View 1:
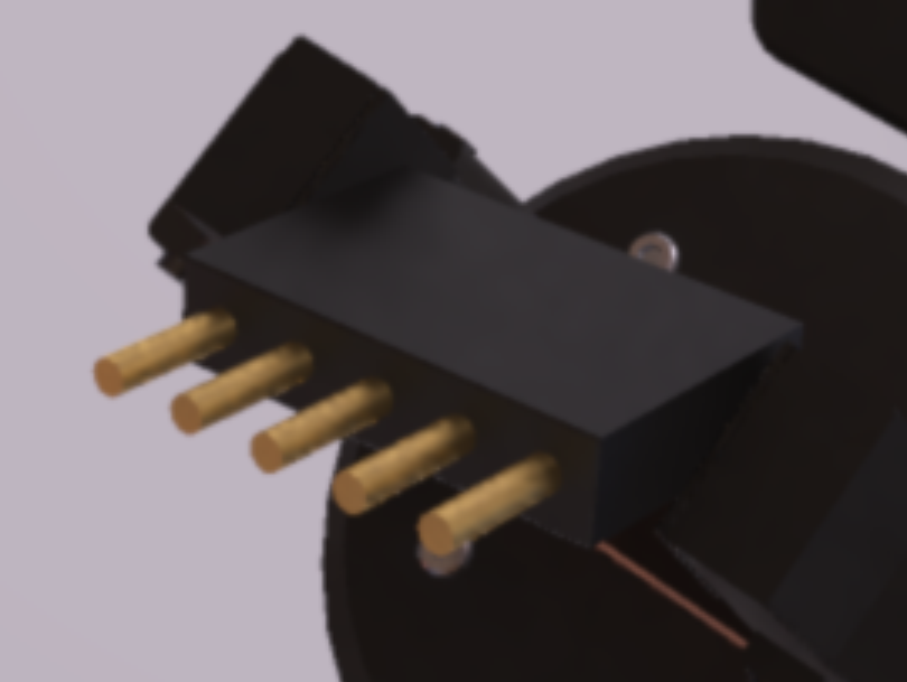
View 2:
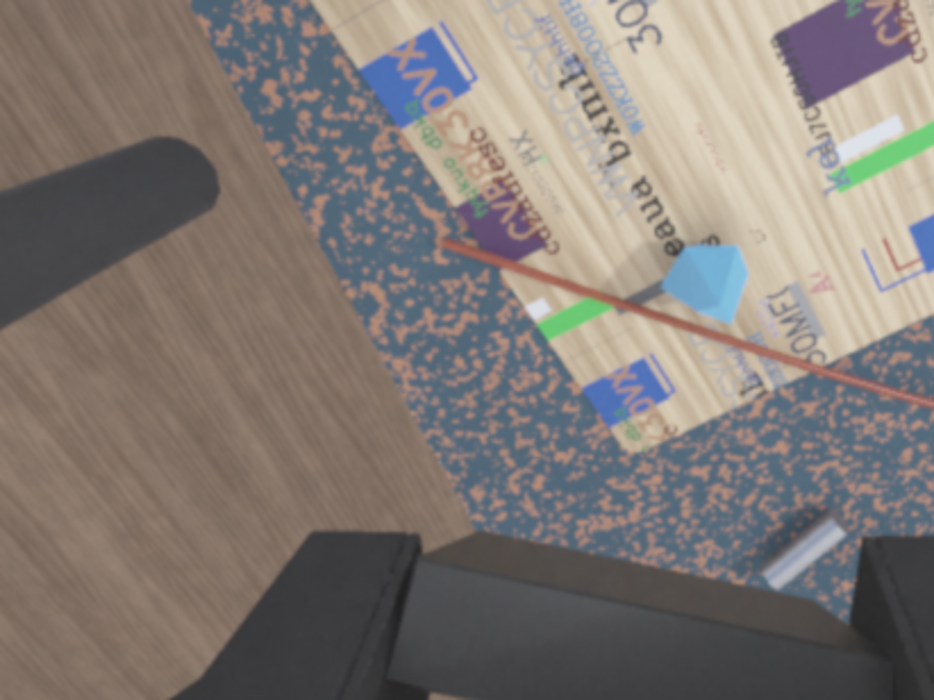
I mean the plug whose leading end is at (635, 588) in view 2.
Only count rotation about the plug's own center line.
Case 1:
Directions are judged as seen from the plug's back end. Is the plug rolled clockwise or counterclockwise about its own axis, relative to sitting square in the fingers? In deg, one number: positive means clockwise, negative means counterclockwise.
10
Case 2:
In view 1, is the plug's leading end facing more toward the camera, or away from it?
Toward
